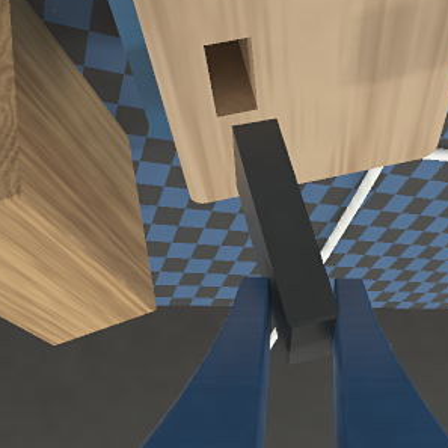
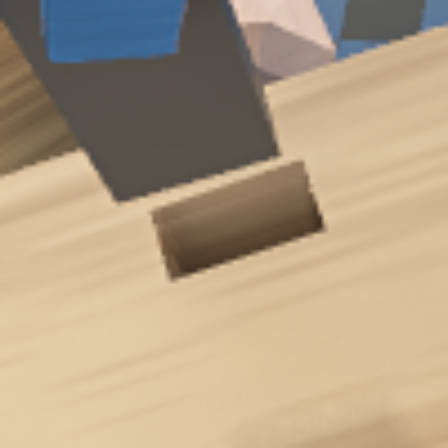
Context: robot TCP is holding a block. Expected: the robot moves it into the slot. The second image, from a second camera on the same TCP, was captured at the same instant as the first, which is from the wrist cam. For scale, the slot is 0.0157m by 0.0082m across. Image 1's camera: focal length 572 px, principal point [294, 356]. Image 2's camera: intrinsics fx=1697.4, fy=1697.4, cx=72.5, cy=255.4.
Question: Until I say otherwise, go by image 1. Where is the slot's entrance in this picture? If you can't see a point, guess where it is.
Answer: [232, 79]
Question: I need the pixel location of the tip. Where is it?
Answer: [254, 152]
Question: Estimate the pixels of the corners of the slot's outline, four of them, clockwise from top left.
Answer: [203, 45], [250, 36], [258, 109], [216, 117]
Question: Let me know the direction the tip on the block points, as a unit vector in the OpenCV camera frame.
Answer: [-0.25, -0.90, 0.36]
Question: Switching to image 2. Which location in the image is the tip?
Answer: [191, 147]
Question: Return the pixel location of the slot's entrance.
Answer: [236, 219]
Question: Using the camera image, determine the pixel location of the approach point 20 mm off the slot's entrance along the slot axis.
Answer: [193, 119]
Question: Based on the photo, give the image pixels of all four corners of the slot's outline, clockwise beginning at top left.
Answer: [149, 210], [302, 158], [326, 230], [169, 281]
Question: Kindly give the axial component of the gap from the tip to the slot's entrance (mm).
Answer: 16.5 mm
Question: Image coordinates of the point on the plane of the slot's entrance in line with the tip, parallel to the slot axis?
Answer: [226, 227]
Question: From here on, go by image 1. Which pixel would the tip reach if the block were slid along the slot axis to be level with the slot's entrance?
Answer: [236, 84]
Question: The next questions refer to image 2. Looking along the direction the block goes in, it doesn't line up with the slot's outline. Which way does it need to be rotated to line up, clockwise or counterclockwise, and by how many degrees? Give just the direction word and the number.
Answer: counterclockwise 3
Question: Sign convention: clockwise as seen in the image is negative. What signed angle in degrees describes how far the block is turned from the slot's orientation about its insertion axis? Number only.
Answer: -3
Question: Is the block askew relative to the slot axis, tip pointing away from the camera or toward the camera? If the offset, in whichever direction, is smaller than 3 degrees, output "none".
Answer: none
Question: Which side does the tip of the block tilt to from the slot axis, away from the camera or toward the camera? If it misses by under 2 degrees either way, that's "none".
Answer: none
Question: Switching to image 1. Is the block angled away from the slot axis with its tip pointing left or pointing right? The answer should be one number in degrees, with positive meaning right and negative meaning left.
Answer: -1
